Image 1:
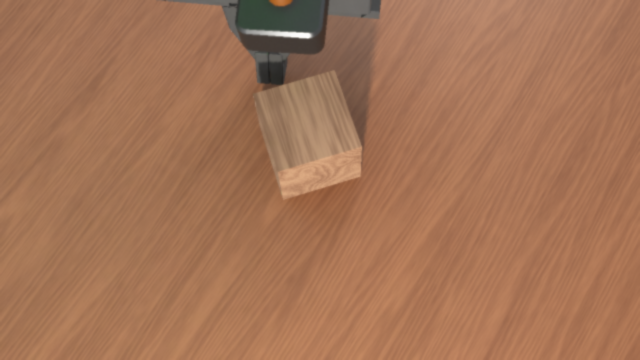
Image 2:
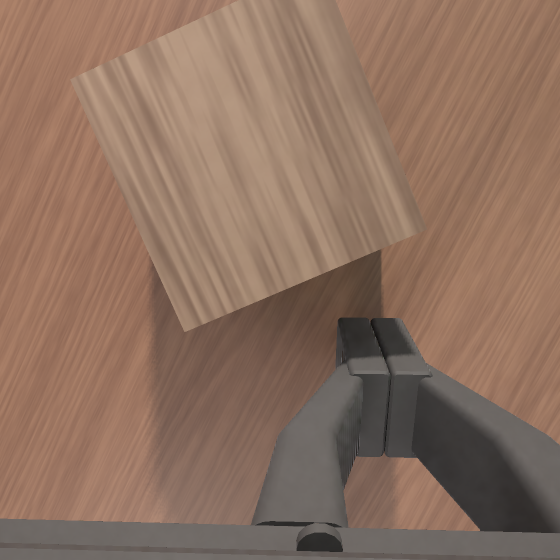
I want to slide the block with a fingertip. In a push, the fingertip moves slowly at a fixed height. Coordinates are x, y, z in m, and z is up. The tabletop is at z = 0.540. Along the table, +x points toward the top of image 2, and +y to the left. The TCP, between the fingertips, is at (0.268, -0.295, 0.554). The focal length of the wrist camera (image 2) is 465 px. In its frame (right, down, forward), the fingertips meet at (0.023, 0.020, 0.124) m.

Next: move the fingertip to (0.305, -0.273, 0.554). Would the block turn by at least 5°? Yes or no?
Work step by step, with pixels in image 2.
The push goes from (367, 353) to (285, 213).
In image 2, it goes mostly up.
The center of mass is at (258, 171). Projected to the push's height, it's at (261, 177).
The push's line passes through the center of mass.
Pushing up, through the center of mass, slides it with almost no turn.
Answer: No
